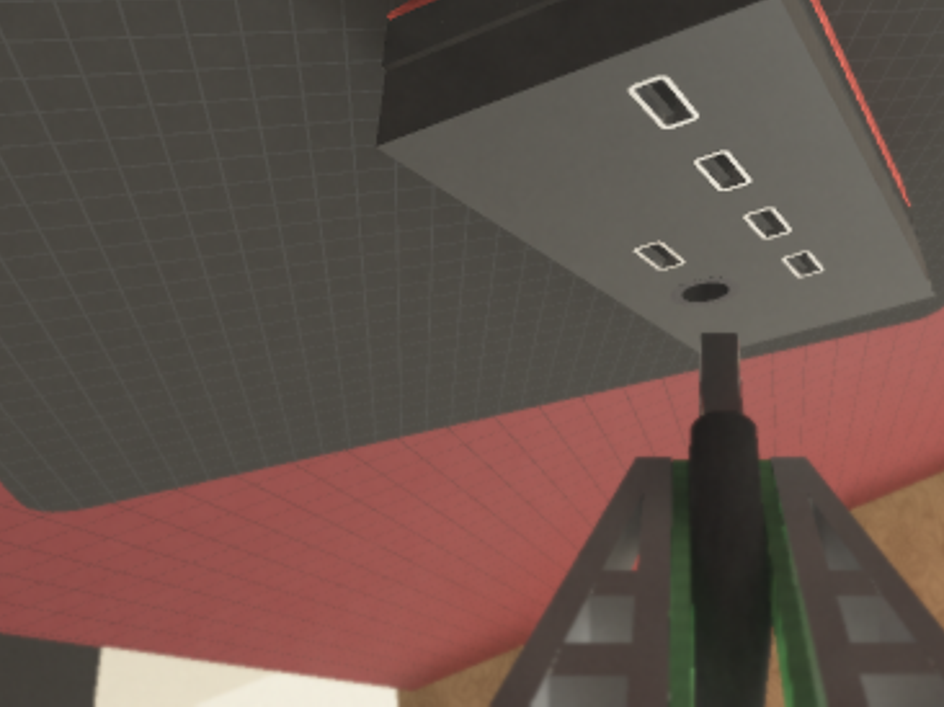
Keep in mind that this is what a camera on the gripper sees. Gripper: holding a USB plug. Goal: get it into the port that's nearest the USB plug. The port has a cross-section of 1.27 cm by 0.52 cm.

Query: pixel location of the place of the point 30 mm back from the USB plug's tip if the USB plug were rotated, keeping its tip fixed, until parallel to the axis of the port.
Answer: [759, 655]

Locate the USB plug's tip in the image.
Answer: [717, 361]

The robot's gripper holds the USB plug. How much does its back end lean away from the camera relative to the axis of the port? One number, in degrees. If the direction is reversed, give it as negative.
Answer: -18.4

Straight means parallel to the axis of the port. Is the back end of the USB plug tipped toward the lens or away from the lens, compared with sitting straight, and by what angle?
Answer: Toward the lens, 18.4°

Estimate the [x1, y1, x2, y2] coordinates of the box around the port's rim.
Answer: [632, 78, 694, 126]

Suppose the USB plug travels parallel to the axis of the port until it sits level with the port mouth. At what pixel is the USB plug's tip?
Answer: [677, 84]

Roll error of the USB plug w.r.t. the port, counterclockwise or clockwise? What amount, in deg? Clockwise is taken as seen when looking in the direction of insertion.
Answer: clockwise, 25.7°

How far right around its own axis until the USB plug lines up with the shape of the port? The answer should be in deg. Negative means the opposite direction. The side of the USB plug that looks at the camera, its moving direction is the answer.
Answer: -25.7

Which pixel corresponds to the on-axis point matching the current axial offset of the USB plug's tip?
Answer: [699, 375]

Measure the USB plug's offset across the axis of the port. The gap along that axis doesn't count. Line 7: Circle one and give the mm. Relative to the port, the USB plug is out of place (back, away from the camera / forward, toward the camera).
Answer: Forward, toward the camera, 4.6 mm

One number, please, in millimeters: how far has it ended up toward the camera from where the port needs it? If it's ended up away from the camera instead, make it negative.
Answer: +4.6 mm

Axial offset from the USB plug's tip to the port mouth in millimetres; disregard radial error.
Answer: 43.3 mm

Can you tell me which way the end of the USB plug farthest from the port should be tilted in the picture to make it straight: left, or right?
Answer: Right

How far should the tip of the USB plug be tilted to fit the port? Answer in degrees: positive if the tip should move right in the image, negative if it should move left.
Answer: -5.3°

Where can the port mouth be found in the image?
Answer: [664, 103]

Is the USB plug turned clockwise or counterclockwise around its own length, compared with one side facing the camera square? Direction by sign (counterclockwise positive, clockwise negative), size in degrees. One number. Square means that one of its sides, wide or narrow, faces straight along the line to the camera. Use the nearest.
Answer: -3.5

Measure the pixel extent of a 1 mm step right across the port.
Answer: 6.2
